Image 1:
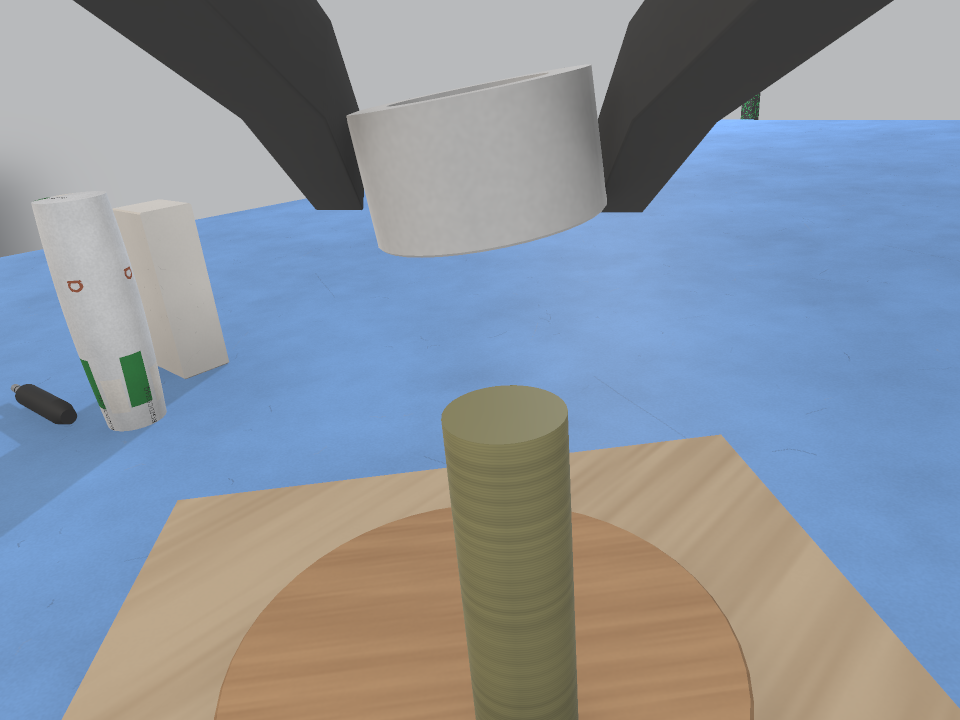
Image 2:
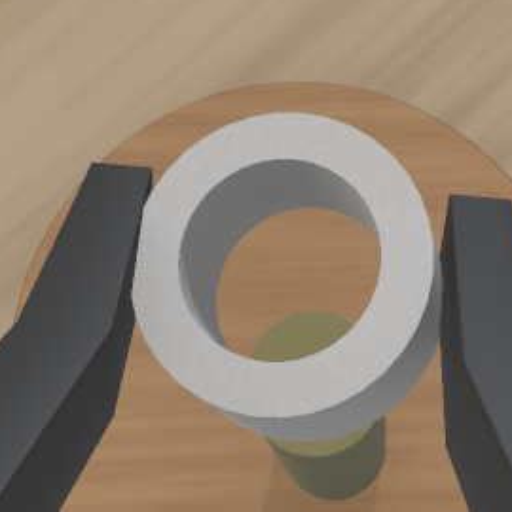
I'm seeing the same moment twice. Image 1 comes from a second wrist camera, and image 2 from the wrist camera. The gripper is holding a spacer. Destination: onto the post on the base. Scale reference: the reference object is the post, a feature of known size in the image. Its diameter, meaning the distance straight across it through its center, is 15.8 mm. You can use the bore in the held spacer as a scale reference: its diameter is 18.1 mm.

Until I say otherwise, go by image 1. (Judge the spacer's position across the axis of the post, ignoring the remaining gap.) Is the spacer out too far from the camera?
Yes

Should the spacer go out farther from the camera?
No
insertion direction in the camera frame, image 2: [0.07, 0.44, 0.90]
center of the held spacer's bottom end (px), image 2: x=306, y=297
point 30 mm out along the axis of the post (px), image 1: x=485, y=165
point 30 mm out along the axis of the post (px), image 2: x=296, y=326

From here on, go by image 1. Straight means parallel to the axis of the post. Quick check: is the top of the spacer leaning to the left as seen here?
Yes.

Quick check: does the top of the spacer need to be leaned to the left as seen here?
No.
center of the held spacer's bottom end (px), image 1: x=491, y=222
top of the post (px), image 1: x=504, y=412
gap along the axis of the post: 0.023 m
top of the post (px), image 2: x=314, y=382
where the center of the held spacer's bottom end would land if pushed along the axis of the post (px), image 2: x=318, y=343
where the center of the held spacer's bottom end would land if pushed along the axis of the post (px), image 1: x=504, y=397
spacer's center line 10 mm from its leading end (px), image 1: x=475, y=134

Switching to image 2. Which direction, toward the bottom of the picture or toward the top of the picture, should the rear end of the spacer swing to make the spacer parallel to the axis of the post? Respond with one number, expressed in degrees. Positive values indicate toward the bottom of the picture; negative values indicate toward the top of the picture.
0
